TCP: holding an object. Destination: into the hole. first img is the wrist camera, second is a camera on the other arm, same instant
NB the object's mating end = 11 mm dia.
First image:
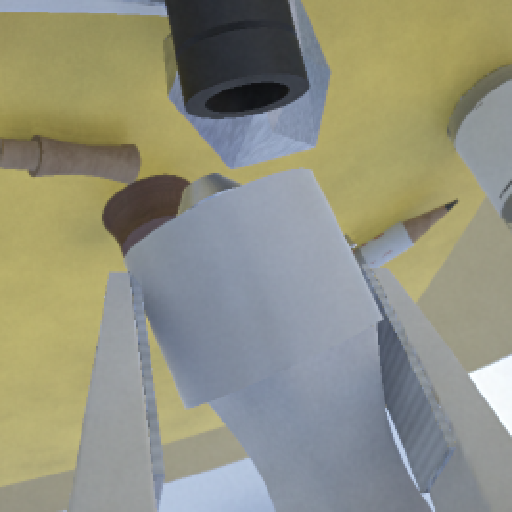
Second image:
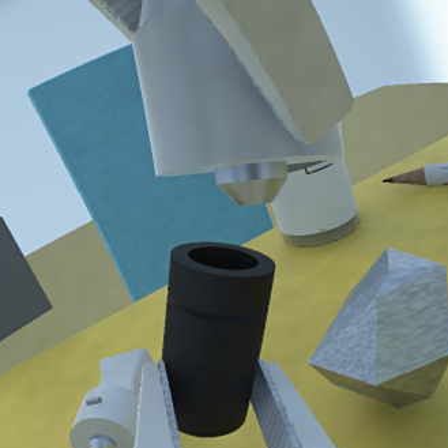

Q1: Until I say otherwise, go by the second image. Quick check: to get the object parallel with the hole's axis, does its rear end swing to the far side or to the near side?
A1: Near side

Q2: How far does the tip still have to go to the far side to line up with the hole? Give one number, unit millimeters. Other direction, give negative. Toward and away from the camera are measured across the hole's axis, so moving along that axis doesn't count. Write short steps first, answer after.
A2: The second image: tip at (255, 203), hole at (223, 257)
The first image: tip at (201, 182), hole at (247, 98)
Let g be the gap along the axis, d the offset away from the second image's camera, and s the offset to the right in the second image
s ≈ 4.2 mm
In the second image it looks 8.7 mm out along the axis: 0.95 g + 0.3 d - 0.01 s = 8.7
In the first image it looks -8.5 mm across the axis (right is positive): 0.66 d - 0.75 s = -8.5
Solving: g = 11.8 mm, d = -8.1 mm
So: 8.1

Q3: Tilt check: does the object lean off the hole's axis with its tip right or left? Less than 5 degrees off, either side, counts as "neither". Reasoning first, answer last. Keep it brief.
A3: Tip at (255, 203)
20 mm back along its center line: (234, 74)
If it were straight, that would be at (265, 71)
The difference has a component of 31.1 px left
At about 6.82 px/mm, that's 31.1 / 6.82 = 4.6 mm
Its rear end leans asin(4.6 / 20) = 13° that way, so its tip points right
So: Right
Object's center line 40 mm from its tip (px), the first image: (321, 452)
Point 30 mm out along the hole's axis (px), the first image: (284, 304)
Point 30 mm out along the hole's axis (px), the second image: (237, 82)
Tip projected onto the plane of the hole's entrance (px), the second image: (246, 276)
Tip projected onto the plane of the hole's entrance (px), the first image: (187, 102)

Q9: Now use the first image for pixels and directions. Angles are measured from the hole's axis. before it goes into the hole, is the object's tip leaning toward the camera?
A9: no

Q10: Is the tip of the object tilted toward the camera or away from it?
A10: away
